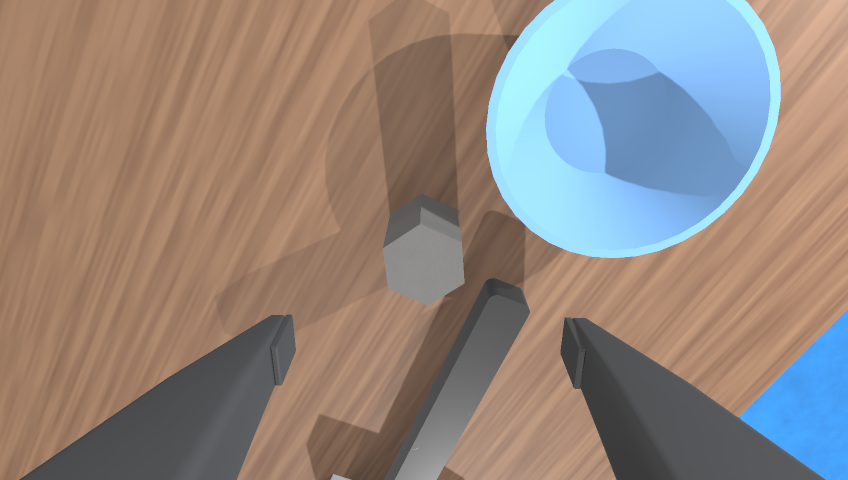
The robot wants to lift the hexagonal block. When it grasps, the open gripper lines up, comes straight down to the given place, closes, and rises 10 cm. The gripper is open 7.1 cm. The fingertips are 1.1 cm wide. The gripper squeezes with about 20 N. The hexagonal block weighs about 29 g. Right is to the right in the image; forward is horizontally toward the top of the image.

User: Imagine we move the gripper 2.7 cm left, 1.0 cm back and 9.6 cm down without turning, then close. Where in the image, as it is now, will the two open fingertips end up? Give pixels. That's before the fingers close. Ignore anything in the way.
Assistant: (287, 233) and (448, 235)

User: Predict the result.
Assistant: A finger hits the hexagonal block on the way in.

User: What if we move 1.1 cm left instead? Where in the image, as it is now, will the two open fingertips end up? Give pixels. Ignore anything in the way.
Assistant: (254, 332) and (521, 335)

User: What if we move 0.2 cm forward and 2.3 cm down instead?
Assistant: (311, 284) and (545, 286)
